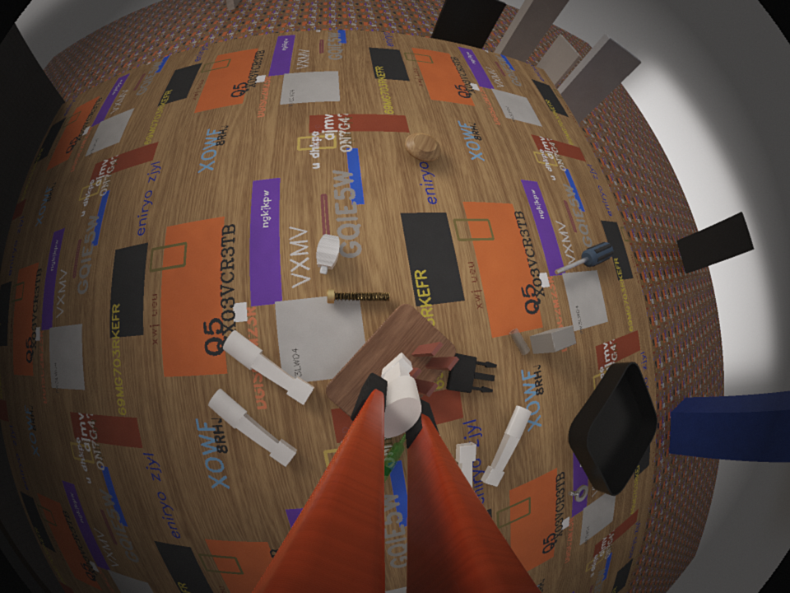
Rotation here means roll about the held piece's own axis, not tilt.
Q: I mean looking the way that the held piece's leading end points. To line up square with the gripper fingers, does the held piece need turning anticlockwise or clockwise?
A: anticlockwise
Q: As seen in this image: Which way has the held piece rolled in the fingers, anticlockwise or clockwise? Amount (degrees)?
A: clockwise, 17 deg
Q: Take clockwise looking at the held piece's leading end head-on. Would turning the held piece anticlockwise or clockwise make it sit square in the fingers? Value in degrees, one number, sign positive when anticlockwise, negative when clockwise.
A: -17
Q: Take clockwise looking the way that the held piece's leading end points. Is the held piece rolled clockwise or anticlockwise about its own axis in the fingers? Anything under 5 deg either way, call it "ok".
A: clockwise
